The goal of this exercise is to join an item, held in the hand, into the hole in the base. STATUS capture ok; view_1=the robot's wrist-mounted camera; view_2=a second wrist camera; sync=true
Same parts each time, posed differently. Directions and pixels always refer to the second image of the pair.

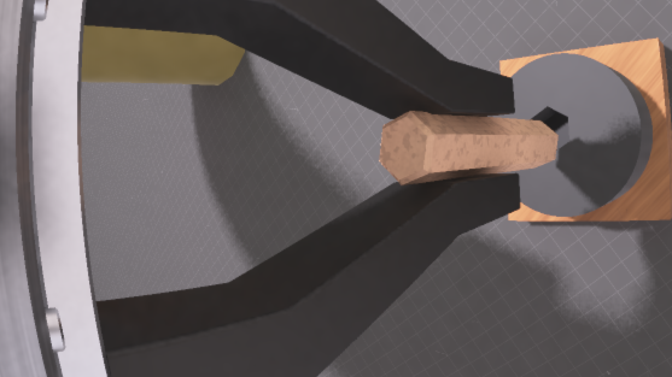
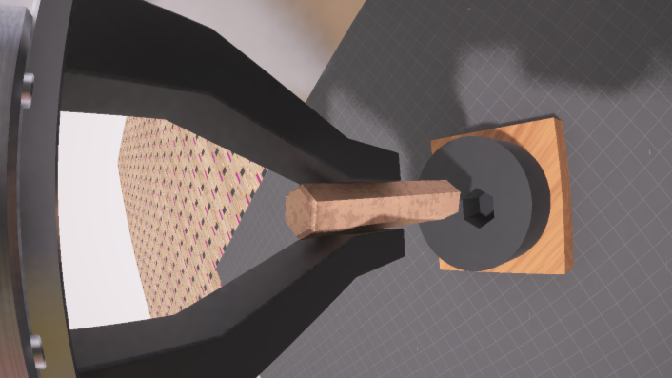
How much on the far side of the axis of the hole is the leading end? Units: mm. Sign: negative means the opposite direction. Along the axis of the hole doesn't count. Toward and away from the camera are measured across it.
3.0
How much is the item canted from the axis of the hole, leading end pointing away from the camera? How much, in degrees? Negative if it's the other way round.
0
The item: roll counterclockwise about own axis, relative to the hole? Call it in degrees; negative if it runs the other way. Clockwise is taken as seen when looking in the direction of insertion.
-12
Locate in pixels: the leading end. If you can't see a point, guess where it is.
(446, 199)
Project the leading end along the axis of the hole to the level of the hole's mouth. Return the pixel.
(470, 197)
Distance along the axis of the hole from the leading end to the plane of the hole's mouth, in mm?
17.2 mm

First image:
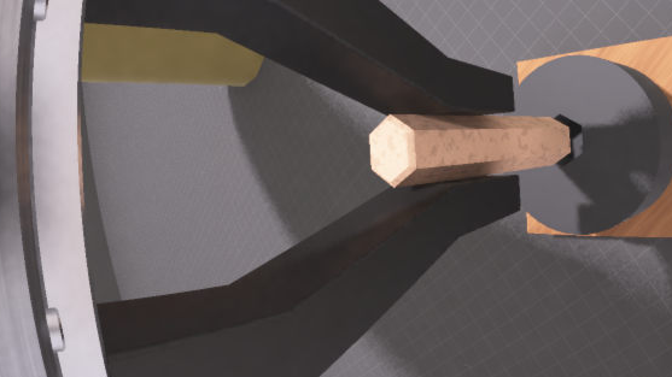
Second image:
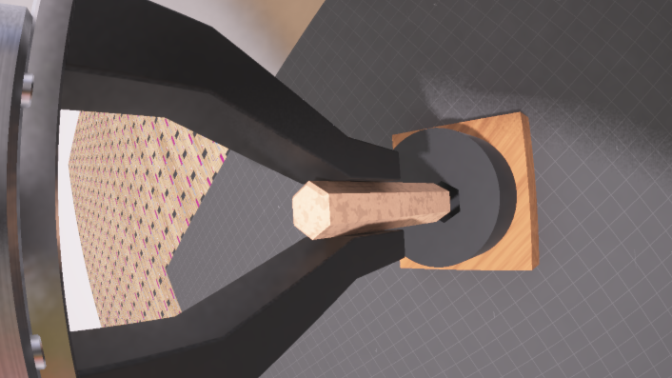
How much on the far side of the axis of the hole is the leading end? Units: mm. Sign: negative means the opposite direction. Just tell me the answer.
0.0
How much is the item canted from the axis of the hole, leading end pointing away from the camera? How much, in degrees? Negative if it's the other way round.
0
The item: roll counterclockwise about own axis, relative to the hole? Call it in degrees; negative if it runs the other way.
0
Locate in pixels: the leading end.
(436, 202)
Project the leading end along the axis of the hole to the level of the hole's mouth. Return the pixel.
(442, 201)
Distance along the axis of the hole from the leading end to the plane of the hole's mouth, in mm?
5.6 mm

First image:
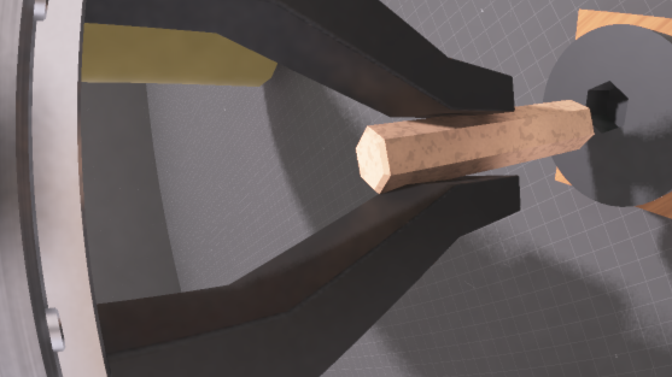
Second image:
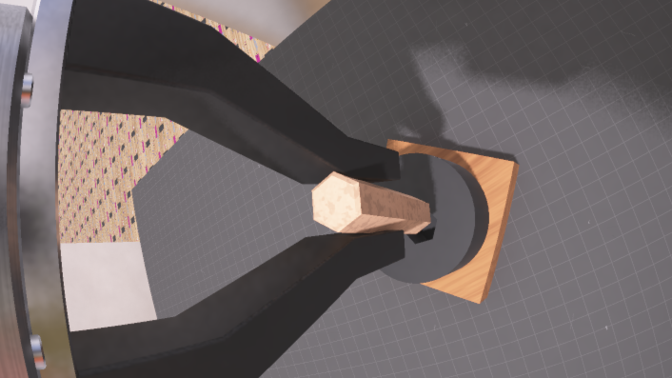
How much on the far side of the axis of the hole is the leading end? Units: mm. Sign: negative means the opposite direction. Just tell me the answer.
-3.5
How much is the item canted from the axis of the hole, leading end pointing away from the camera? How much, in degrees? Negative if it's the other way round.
8
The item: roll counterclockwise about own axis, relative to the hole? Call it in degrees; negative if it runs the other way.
21
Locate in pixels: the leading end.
(415, 215)
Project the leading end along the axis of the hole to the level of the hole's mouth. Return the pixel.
(427, 214)
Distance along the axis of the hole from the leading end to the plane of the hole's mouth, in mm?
11.5 mm

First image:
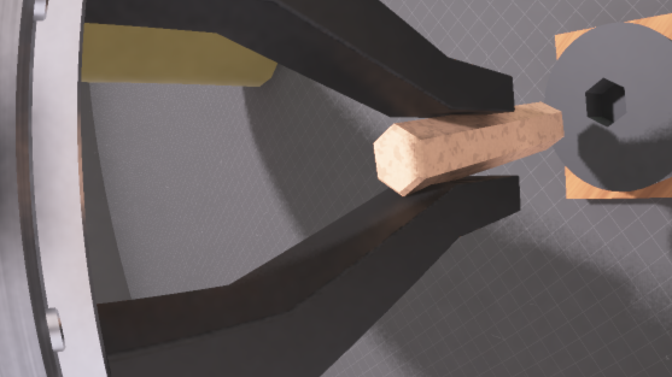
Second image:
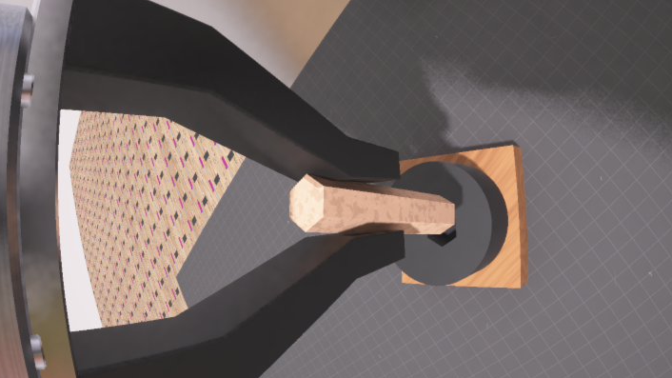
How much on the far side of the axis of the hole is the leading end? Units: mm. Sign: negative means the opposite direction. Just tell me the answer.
-11.4
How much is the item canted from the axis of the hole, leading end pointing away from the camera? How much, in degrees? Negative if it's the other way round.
-2
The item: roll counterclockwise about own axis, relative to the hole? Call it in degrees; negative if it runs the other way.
0
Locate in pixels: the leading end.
(441, 214)
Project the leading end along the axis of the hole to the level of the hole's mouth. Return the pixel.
(464, 211)
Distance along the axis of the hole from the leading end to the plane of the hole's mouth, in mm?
21.0 mm
